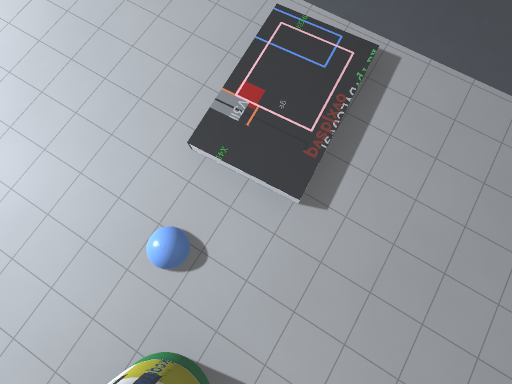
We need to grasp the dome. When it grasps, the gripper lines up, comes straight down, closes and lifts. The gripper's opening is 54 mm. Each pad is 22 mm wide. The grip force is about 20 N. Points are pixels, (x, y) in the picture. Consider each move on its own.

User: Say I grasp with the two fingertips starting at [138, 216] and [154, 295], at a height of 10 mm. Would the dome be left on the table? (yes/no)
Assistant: yes

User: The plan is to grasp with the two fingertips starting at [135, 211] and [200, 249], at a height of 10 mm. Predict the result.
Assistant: It slips out of the fingers as they lift.
